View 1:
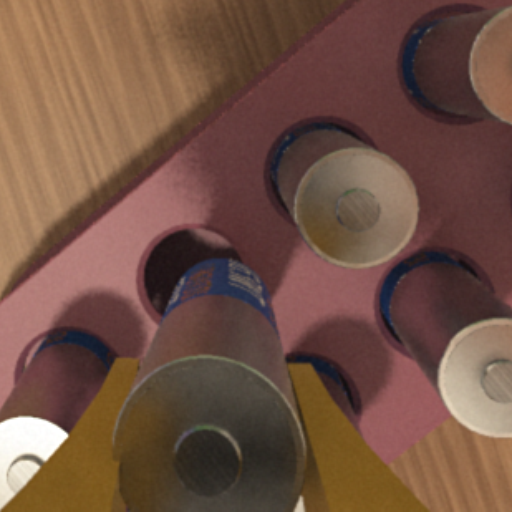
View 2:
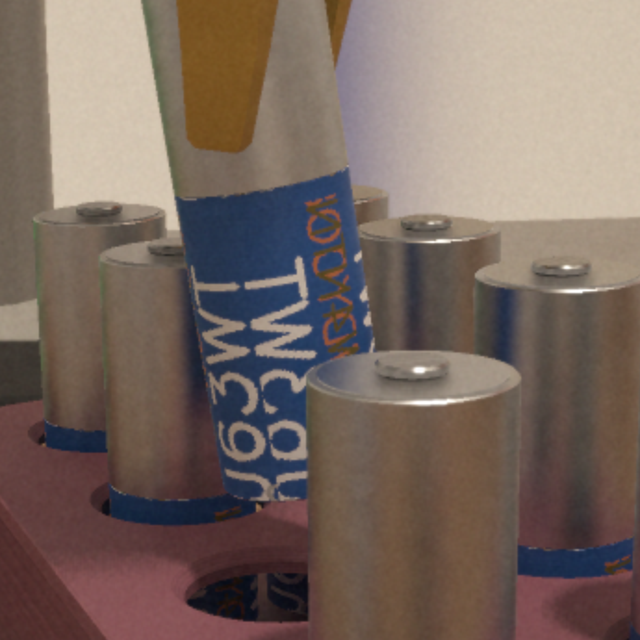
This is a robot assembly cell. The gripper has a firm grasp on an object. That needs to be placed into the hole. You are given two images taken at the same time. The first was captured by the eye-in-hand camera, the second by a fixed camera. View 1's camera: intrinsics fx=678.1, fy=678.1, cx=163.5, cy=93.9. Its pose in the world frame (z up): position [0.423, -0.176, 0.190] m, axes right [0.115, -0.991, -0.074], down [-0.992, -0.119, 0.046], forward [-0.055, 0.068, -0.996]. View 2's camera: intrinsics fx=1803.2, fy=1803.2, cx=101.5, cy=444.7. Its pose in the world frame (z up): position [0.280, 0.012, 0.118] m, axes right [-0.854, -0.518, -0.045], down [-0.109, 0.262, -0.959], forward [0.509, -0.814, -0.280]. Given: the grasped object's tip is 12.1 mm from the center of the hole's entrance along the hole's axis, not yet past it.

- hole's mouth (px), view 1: (194, 281)
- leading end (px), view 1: (221, 308)
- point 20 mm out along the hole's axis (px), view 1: (191, 313)
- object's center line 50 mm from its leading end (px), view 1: (213, 392)
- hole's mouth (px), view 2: (278, 582)
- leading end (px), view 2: (307, 475)
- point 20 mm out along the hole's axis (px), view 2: (275, 426)
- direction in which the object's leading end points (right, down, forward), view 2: [0.18, 0.95, 0.25]
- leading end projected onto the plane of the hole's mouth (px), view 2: (308, 567)
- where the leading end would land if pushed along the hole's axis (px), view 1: (220, 289)
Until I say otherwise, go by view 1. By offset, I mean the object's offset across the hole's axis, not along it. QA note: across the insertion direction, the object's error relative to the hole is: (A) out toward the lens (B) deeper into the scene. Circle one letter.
B
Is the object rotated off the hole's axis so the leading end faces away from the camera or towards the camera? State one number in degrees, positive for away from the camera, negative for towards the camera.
+7.5
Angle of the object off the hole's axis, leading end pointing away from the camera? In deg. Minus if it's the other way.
+7.5
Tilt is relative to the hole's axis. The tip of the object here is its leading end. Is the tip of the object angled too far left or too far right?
Too far right
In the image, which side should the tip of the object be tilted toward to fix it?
Left
